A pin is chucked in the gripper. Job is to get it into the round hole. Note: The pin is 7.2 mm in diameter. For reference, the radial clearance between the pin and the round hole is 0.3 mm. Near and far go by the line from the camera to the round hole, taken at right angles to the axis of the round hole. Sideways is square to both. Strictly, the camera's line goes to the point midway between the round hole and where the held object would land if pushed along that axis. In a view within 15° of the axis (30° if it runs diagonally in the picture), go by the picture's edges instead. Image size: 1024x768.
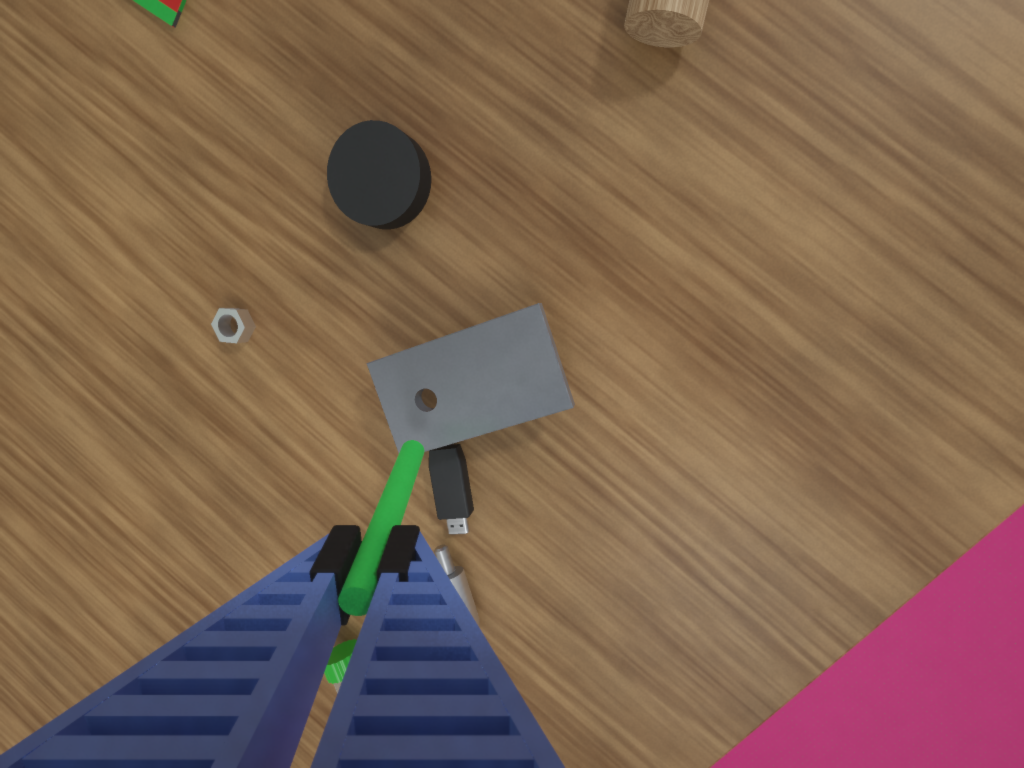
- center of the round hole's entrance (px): [425, 400]
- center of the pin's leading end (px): [412, 450]
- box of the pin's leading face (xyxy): [401, 440, 424, 460]
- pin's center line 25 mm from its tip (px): [397, 493]
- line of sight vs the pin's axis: 29°
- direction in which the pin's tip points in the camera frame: [0.00, -0.34, 0.94]
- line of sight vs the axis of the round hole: 23°
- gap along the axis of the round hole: 11 mm
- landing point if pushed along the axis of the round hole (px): [425, 441]
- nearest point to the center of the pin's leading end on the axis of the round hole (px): [413, 406]
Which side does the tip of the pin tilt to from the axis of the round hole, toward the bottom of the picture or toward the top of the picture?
up
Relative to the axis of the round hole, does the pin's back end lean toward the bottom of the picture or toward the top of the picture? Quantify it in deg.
16° down
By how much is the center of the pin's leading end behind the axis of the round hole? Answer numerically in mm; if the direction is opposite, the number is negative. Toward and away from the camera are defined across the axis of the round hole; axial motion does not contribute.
8
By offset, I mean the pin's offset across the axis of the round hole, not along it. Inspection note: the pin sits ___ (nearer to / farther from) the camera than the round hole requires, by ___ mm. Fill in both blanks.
Farther from, 8 mm
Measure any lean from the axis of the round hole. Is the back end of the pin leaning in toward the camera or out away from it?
toward
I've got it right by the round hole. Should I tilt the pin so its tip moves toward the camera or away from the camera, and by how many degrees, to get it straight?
Tip toward the camera, 4°
